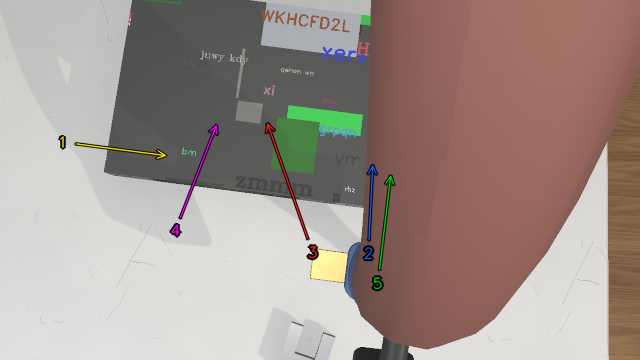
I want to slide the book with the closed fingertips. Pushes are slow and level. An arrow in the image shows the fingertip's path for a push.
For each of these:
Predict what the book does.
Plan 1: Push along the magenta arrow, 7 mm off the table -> It slides, and turns clockwise by about 10° (seen from above).
